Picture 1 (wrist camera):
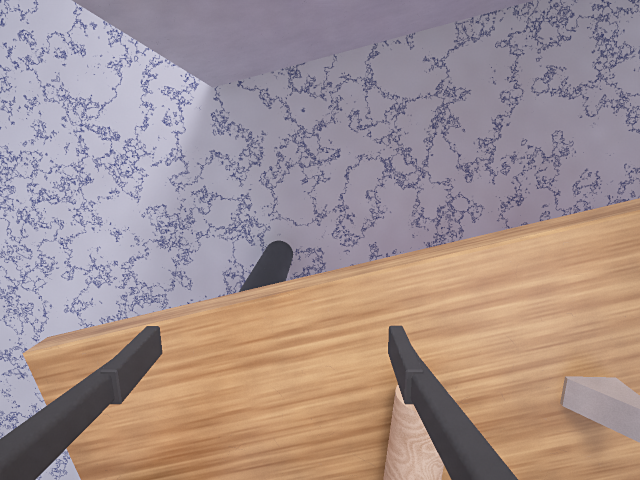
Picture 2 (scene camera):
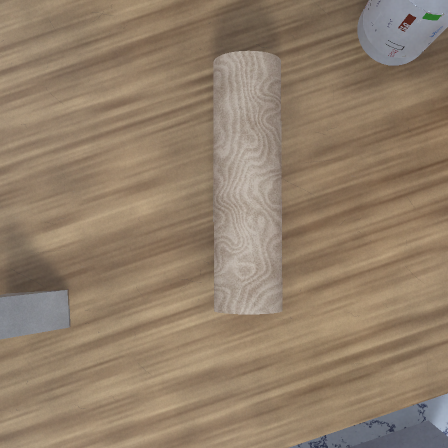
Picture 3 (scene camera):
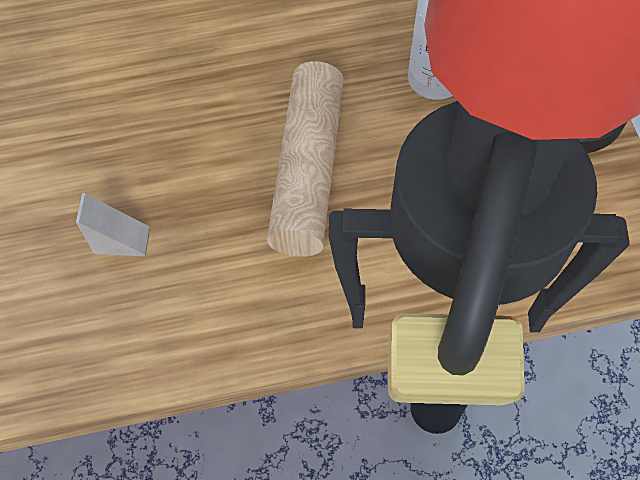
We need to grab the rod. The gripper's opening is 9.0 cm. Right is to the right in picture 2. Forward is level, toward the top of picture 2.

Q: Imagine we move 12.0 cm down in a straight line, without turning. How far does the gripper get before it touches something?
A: About 11.5 cm
